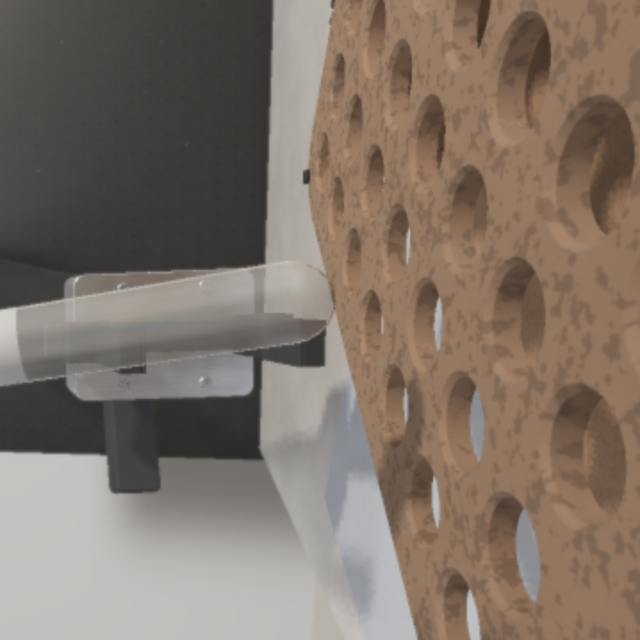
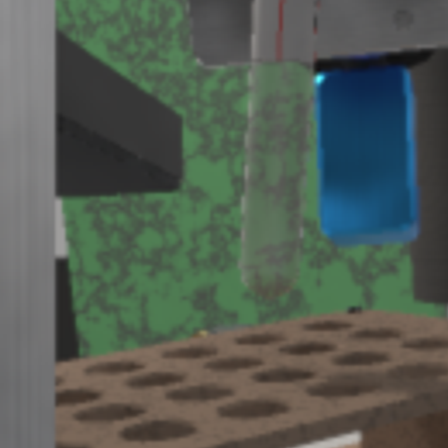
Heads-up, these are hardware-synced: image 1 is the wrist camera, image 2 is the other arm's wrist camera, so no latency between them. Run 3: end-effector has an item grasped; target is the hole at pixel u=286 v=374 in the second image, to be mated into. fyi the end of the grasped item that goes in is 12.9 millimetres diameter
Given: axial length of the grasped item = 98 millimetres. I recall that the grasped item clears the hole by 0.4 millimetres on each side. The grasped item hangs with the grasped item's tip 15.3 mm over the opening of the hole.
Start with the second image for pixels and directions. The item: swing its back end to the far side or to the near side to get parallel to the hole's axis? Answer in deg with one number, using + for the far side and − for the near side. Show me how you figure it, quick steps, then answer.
If it were straight, the item would be seen about 82° from end-on
It's seen about 80° from end-on
Its back end leans 82 - 80 = 2° to the near side, so its leading end points to the far side
Answer: 2
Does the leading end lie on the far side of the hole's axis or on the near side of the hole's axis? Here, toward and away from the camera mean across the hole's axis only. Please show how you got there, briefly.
The second image: leading end at [268, 296], hole at [286, 374]
The first image: leading end at [333, 295], hole at [423, 325]
Let g be the gap along the axis, d the offset away from the second image's camera, and s the offset to the right in the second image
s ≈ -2.4 mm
In the second image it looks 17.0 mm out along the axis: 0.98 g + 0.21 d = 17.0
In the first image it looks 11.6 mm out along the axis: 0.95 g - 0.3 d - 0.07 s = 11.6
Solving: g = 15.2 mm, d = 10.0 mm
Answer: Far side
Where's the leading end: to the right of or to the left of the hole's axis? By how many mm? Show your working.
Leading end at [268, 296], hole at [286, 374]
Gap along the axis ≈ 15.3 mm
Pushed straight in, it lands at [274, 366]
Its miss has a component of 11.4 px left
Scale that way ≈ 4.68 px/mm
Offset = 11.4 / 4.68 = 2.4 mm
Answer: Left, 2.4 mm
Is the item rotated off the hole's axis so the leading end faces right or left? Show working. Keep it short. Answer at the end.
Leading end at [268, 296]
50 mm back along its center line: [283, 53]
If it were straight, that would be at [248, 54]
The difference has a component of 34.7 px right
At about 4.91 px/mm, that's 34.7 / 4.91 = 7.1 mm
Its back end leans asin(7.1 / 50) = 8° that way, so its leading end points left
Answer: Left
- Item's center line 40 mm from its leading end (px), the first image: [74, 336]
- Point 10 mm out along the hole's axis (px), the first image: [354, 326]
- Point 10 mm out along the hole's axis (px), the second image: [282, 327]
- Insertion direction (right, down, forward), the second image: [0.08, 0.97, 0.24]
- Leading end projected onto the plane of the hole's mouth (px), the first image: [447, 292]
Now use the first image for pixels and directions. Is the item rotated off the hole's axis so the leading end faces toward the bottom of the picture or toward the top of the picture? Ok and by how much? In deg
Up, 8°
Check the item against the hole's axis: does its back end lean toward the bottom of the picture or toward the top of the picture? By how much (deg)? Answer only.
Down, 8°
